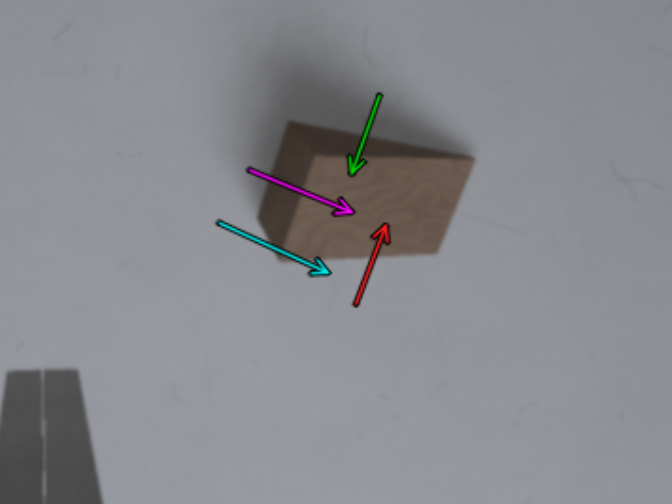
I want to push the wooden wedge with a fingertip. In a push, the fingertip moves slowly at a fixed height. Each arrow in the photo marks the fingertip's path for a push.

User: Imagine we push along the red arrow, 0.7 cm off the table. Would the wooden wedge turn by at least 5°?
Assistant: Yes.

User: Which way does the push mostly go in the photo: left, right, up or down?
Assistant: up
